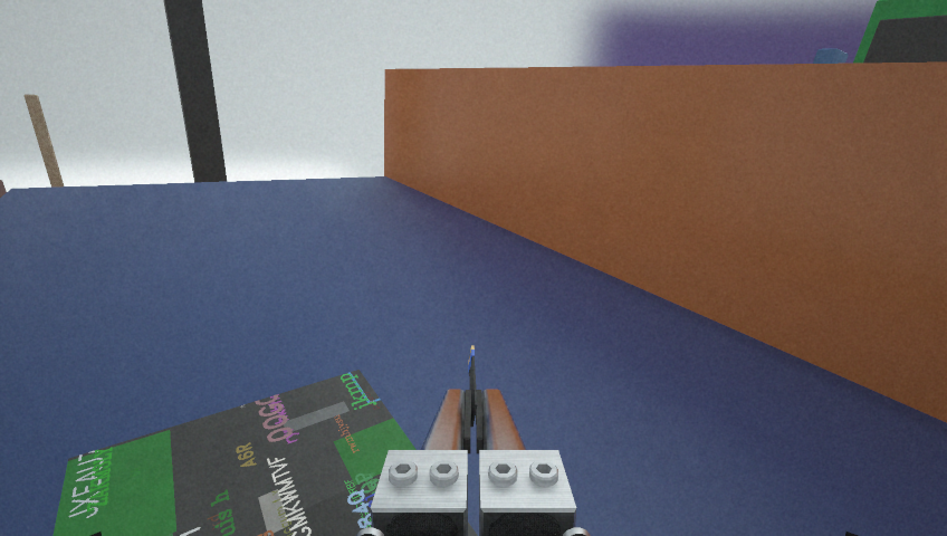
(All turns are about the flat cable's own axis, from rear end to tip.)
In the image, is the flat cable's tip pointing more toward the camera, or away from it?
Away
